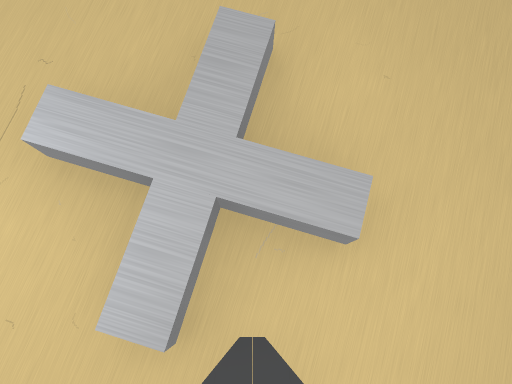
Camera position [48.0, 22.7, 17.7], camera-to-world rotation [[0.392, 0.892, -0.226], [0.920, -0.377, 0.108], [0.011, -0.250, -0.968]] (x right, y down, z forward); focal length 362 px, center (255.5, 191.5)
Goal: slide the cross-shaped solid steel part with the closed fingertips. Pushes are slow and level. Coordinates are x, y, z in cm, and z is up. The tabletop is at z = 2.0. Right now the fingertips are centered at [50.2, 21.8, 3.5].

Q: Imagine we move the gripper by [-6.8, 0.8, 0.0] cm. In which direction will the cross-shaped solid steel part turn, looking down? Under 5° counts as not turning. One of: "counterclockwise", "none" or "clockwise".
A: none

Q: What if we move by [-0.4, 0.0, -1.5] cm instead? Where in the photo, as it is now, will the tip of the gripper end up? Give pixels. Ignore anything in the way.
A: [248, 336]
